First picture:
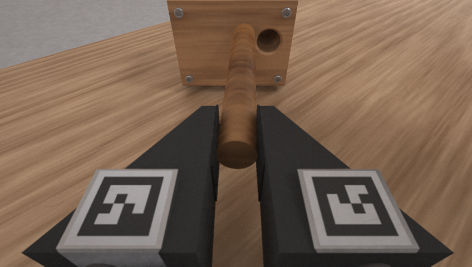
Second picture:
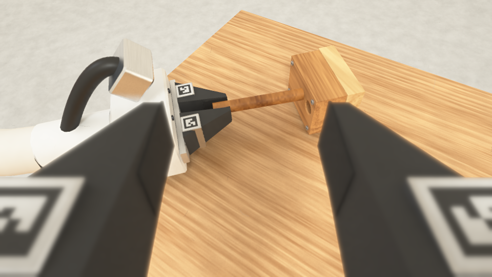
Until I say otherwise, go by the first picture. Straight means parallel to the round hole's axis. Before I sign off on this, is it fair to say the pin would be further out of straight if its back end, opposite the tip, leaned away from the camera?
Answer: No
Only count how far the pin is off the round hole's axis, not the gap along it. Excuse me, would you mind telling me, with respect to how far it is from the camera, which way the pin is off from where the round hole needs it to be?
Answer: Too near the camera
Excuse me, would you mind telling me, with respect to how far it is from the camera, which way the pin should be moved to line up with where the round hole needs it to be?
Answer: Farther from the camera
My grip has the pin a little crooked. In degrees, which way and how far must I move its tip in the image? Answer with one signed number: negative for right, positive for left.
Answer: 2°
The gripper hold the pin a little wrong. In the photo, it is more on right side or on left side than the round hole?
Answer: Left side
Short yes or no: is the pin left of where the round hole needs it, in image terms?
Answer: Yes
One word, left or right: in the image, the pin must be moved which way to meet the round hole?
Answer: right
